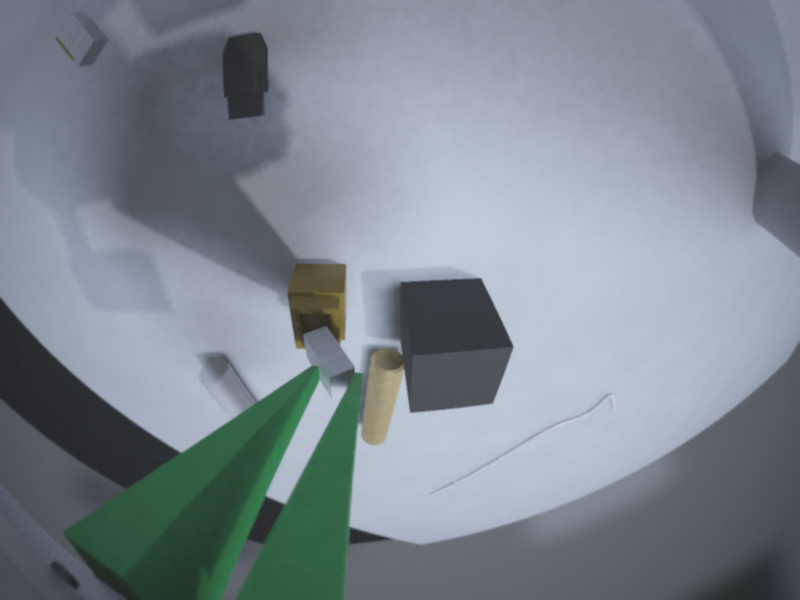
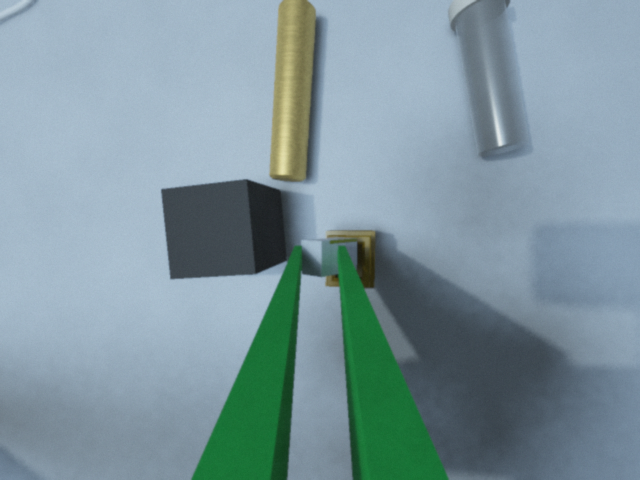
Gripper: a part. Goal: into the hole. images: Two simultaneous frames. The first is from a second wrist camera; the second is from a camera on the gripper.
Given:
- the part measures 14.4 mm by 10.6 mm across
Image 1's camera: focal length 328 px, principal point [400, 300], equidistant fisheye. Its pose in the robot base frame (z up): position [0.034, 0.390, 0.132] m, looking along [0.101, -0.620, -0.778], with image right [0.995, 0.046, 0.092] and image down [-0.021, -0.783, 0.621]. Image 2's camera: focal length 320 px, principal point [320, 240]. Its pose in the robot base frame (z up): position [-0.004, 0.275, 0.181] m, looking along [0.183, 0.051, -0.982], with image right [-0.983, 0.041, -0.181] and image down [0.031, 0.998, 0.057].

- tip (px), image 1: [316, 341]
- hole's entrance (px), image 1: [315, 330]
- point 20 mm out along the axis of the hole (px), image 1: [311, 366]
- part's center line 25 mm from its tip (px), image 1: [342, 382]
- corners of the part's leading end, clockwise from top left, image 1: [303, 333], [326, 325], [328, 348], [306, 357]
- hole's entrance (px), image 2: [348, 261]
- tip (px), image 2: [347, 253]
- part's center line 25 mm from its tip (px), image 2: [312, 258]
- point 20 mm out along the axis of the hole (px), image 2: [343, 267]
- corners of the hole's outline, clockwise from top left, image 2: [334, 243], [362, 244], [361, 279], [334, 278]
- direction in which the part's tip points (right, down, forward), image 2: [0.63, -0.05, 0.77]
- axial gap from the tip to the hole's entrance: 3 mm
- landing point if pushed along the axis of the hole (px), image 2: [348, 252]
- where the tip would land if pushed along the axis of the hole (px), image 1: [316, 337]
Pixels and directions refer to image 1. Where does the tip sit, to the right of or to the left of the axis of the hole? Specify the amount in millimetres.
right, 1 mm
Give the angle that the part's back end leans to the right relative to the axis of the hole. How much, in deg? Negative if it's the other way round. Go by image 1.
28
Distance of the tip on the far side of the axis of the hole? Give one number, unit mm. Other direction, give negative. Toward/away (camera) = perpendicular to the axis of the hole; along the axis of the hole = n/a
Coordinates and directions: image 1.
4
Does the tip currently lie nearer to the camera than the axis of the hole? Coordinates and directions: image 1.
no
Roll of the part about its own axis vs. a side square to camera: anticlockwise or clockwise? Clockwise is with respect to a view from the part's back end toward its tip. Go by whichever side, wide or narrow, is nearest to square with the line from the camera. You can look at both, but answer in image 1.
clockwise
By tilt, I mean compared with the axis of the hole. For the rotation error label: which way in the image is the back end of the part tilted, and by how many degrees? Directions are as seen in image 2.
Left, 29°
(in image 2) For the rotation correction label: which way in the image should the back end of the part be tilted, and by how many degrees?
Right, 29°
